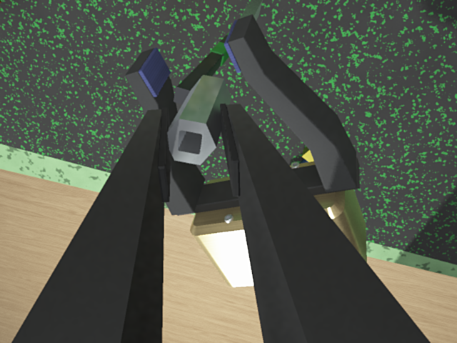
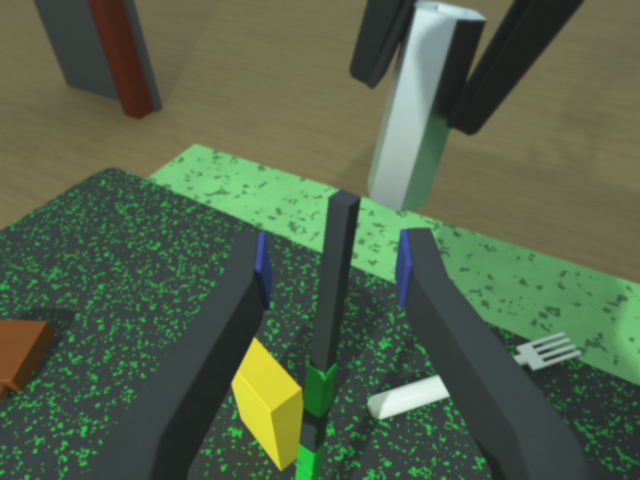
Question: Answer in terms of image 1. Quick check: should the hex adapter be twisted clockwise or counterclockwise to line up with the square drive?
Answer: clockwise
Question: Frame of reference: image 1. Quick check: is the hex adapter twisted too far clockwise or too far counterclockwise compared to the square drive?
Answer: counterclockwise
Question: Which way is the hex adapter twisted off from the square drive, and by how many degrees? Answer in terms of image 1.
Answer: Counterclockwise, 5°
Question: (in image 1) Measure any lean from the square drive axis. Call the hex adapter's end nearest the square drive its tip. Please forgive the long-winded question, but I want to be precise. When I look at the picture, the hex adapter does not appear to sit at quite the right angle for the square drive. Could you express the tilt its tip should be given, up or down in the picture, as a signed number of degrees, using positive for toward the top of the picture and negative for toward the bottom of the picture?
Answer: -2°
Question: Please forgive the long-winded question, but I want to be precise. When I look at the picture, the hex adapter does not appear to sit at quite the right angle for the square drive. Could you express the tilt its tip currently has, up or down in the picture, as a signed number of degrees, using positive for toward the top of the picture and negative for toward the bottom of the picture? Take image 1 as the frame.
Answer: +2°
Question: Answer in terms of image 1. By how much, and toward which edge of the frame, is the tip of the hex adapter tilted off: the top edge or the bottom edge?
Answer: 2° toward the top edge
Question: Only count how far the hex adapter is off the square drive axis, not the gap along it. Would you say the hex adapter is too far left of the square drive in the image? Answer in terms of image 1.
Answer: No
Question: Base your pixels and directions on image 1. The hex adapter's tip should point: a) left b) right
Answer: b
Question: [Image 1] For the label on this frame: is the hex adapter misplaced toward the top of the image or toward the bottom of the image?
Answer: Top
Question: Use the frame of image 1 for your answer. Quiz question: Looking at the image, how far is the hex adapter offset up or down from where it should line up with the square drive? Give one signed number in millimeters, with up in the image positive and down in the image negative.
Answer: +2.6 mm
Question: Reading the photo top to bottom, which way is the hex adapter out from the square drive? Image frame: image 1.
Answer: Toward the top
